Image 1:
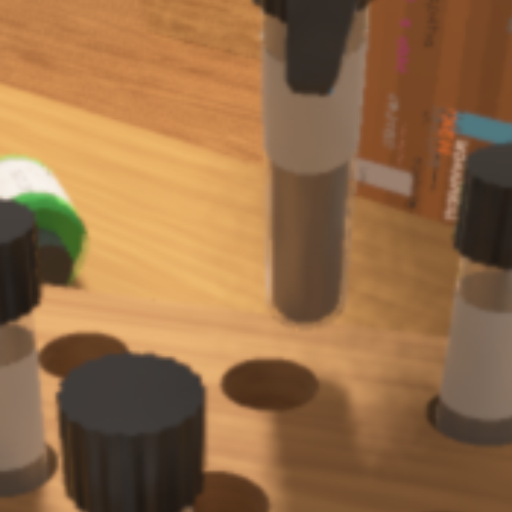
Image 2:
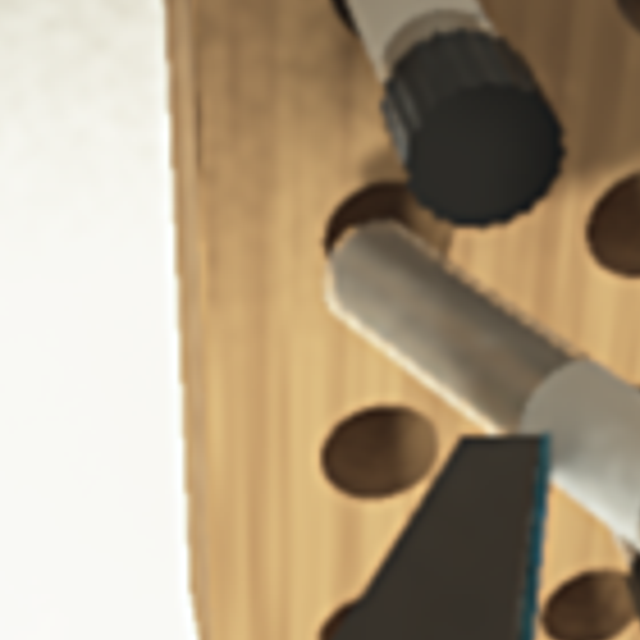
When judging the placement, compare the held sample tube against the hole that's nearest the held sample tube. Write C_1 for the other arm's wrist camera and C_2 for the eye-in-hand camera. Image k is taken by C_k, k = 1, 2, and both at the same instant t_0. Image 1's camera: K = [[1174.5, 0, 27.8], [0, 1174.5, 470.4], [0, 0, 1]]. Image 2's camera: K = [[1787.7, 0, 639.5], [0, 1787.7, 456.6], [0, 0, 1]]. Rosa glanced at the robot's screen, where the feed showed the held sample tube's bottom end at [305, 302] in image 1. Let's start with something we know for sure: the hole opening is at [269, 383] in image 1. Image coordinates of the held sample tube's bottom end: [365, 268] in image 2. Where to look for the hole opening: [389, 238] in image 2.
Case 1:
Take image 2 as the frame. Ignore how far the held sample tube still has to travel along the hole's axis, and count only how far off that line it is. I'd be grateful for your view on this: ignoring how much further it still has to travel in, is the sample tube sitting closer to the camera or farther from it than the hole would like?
closer

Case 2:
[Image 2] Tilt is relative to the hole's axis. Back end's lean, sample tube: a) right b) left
a

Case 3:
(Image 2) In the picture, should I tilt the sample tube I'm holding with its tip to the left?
No
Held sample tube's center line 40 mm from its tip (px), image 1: [311, 122]
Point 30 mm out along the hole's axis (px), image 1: [277, 219]
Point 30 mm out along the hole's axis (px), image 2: [440, 376]
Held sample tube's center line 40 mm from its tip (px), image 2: [585, 428]
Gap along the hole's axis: 13 mm
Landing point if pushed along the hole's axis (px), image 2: [345, 211]
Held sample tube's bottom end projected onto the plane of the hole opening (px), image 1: [301, 370]

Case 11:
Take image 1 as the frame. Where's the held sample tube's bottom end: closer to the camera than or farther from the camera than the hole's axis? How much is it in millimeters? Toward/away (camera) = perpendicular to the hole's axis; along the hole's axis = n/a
Farther, 5 mm

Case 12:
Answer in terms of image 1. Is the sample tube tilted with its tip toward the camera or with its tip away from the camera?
It's tilted 24° with its tip away from the camera.
